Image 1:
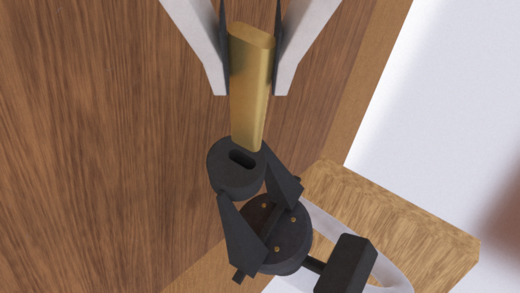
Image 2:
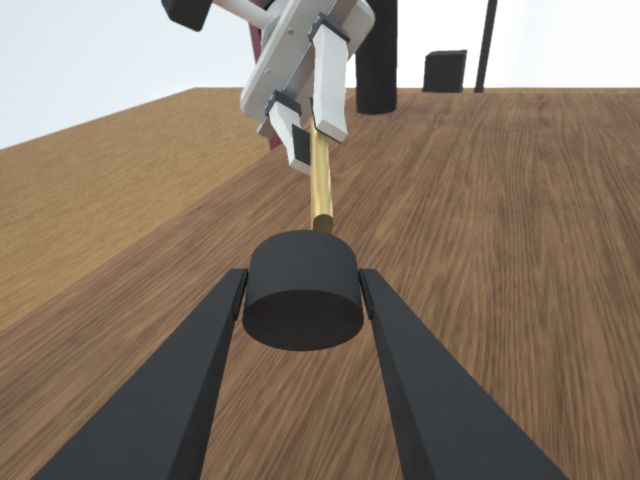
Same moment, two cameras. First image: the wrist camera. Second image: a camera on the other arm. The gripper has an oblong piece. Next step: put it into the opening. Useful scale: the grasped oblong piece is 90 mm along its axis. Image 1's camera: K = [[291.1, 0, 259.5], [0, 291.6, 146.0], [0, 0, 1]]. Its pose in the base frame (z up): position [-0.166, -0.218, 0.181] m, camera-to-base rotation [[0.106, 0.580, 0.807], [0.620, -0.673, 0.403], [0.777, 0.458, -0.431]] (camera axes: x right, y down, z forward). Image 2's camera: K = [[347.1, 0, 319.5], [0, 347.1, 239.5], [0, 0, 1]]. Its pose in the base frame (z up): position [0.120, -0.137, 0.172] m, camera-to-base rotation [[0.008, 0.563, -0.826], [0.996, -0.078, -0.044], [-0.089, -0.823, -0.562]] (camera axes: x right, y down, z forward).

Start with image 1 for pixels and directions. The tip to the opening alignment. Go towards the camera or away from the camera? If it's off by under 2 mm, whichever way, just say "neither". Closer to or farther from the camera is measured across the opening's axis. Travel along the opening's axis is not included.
towards

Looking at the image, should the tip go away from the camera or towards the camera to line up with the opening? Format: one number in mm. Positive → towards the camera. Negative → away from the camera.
+4.9

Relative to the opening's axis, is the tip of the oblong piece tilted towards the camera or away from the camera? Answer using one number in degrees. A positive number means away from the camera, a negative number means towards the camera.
0

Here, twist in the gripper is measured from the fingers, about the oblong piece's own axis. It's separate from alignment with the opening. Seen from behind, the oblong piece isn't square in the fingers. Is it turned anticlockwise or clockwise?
clockwise

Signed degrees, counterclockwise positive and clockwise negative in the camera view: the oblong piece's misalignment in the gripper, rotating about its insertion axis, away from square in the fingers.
-30°

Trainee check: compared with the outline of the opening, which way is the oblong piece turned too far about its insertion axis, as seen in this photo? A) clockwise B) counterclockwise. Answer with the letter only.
B

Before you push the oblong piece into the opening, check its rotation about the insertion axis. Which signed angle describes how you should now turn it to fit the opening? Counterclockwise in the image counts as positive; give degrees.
-3°

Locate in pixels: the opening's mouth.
(241, 159)

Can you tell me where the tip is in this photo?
(245, 141)

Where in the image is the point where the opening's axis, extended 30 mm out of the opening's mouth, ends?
(242, 138)

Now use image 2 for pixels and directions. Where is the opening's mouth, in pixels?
(310, 260)

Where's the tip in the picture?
(322, 231)

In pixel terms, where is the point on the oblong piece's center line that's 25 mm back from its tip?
(320, 195)

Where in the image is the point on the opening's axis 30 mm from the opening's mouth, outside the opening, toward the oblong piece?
(310, 211)

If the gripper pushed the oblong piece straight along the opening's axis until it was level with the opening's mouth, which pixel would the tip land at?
(323, 261)

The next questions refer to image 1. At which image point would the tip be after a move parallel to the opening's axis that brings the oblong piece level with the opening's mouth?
(245, 153)
